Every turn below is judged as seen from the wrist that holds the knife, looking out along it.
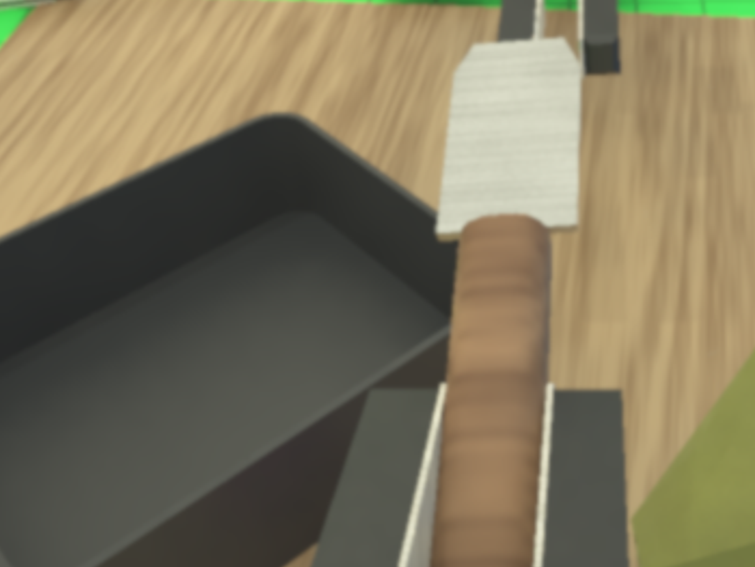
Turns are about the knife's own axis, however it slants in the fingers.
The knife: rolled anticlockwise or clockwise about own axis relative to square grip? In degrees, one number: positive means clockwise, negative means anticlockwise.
-6

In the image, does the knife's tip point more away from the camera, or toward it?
away

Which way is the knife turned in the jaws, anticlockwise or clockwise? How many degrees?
anticlockwise, 6 degrees
